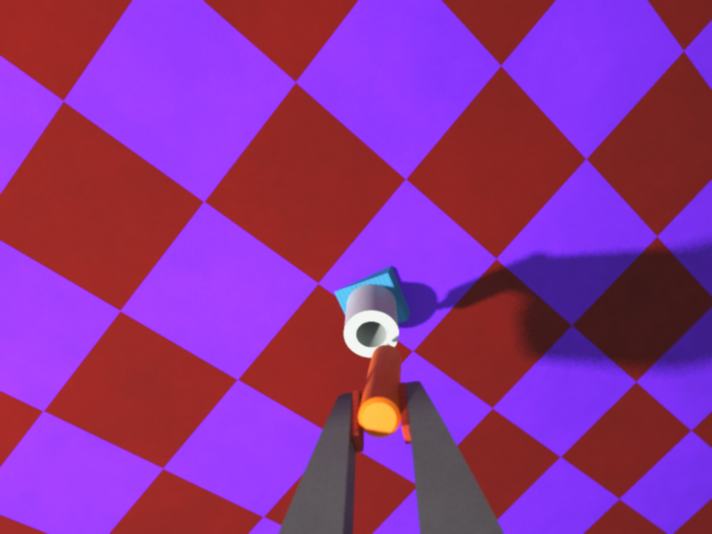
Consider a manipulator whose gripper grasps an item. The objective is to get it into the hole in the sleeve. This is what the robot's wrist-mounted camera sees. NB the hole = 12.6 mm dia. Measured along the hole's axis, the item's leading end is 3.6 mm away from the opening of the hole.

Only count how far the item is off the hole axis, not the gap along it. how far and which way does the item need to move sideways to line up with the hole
6.6 mm left
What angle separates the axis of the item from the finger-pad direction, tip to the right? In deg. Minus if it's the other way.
-1
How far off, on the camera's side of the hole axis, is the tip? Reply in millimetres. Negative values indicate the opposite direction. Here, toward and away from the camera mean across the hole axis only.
-2.7
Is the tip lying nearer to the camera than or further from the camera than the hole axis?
Further
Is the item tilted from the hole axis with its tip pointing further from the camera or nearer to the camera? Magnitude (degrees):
Further, 19 deg
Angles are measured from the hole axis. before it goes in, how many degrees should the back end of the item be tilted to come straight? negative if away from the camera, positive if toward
-19°
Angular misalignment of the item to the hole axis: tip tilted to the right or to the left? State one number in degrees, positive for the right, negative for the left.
+3
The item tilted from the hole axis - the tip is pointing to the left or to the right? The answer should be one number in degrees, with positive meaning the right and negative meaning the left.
+3
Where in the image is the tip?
x=388, y=344
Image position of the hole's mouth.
x=371, y=334
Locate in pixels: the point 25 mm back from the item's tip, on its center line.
x=386, y=362
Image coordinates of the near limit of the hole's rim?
x=370, y=321
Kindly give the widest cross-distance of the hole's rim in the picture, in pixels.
31 px
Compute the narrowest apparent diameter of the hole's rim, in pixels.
26 px
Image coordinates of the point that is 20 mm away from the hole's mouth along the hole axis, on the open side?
x=371, y=364
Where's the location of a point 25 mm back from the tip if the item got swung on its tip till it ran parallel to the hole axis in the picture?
x=390, y=384
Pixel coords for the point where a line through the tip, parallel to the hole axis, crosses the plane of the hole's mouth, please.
x=387, y=339
